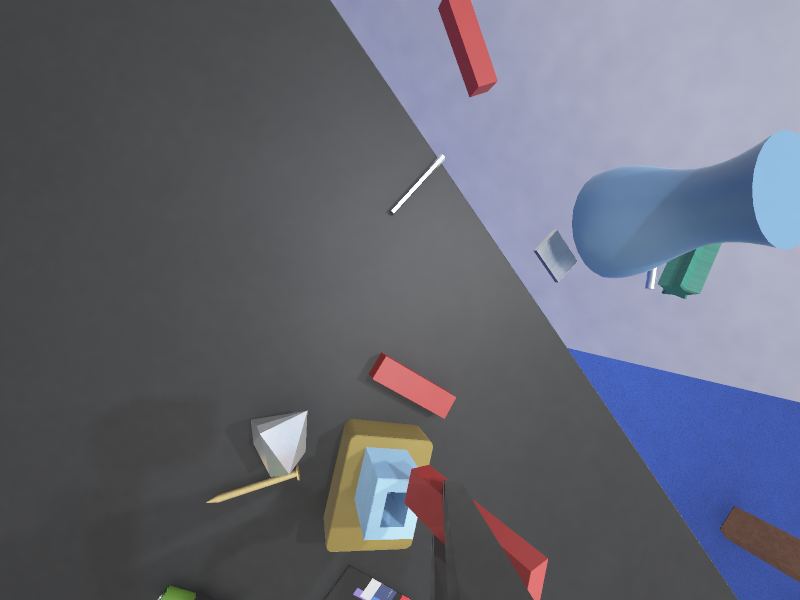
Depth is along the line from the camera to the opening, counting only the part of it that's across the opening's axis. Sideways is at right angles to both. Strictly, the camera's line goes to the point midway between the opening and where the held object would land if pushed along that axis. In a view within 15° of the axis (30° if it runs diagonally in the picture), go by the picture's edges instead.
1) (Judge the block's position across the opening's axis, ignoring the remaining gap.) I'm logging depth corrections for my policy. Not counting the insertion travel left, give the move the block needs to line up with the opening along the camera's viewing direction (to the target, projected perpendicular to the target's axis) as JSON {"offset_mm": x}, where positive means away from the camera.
{"offset_mm": 12.7}
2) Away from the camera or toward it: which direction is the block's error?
Toward the camera.
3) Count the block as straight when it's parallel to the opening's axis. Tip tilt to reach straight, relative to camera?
12.4° away from the camera.
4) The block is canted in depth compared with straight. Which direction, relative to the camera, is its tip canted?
Toward the camera
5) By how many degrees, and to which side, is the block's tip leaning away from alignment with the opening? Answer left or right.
16.4 degrees, left
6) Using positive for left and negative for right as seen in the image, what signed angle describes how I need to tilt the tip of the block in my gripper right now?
-16.4°
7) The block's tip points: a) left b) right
a
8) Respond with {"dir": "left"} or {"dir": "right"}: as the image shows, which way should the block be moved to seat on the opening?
{"dir": "left"}
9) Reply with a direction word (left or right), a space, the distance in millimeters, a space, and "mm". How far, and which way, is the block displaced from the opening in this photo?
right 15.2 mm
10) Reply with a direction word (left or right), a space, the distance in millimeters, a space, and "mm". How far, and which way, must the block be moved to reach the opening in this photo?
left 15.2 mm
